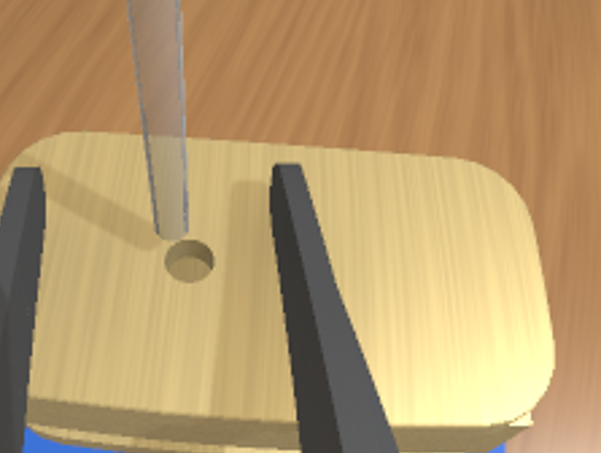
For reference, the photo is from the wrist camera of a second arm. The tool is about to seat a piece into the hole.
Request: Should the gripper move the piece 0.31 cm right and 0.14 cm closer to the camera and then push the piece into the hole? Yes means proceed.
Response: No. Swing the piece's top 4 deg farther from the camera, pivoting on its tip. Then make that move, and slide it straight in.
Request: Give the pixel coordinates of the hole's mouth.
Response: (189, 260)
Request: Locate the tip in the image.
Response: (171, 226)
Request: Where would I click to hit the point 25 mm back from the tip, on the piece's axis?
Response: (165, 146)
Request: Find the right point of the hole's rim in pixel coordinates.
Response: (214, 260)
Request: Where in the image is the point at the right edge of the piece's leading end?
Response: (189, 225)
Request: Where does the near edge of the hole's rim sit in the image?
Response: (190, 282)
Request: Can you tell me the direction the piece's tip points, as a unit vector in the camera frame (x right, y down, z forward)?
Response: [0.06, 0.53, 0.84]
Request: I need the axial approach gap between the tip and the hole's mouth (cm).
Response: 1.04
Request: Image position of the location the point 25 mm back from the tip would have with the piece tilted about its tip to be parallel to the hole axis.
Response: (168, 137)
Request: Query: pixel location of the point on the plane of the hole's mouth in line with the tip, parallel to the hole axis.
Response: (173, 254)
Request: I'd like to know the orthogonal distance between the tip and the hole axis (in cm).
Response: 0.34
